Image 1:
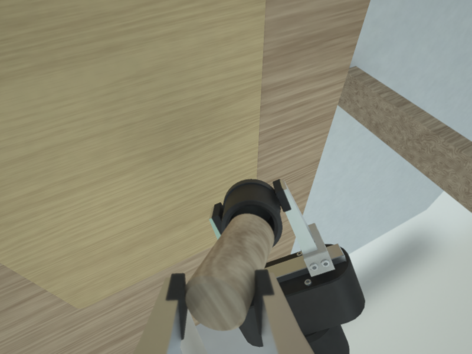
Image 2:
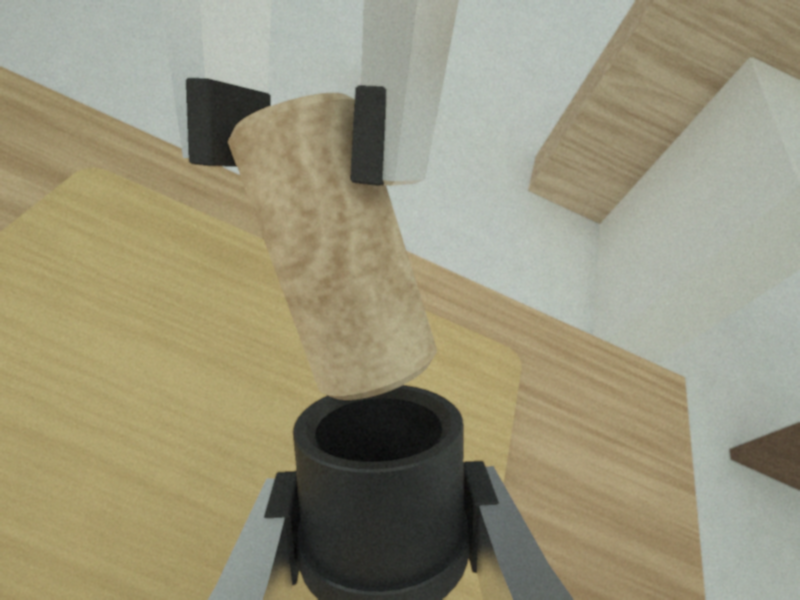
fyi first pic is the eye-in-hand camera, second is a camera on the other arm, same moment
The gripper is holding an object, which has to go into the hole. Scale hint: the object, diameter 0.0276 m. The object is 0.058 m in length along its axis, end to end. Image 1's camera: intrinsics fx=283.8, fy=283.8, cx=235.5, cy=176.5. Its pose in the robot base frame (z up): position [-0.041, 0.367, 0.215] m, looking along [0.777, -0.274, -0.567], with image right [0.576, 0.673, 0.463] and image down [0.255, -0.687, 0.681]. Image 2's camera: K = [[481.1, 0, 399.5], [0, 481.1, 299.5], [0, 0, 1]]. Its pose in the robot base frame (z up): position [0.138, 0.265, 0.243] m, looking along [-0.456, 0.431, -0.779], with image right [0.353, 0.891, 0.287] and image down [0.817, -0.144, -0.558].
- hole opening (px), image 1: (251, 228)
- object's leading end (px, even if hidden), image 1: (251, 233)
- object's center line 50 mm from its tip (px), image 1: (218, 294)
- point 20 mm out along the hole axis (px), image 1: (251, 246)
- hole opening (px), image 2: (378, 419)
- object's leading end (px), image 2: (380, 374)
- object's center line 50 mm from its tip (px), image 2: (305, 152)
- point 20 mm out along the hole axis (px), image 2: (374, 335)
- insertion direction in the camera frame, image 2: [0.03, 0.96, 0.26]
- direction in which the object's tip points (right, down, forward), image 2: [0.30, 0.94, 0.19]
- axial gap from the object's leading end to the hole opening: 1.00 cm
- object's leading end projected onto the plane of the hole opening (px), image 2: (381, 414)
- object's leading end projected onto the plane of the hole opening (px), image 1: (251, 225)
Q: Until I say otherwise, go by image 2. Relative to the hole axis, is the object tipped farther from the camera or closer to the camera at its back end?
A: farther
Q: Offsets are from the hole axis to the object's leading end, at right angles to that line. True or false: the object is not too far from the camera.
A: False
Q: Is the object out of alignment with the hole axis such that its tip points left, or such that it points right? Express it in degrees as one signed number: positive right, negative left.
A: 15.4
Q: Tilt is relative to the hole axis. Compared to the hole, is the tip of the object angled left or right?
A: Right.
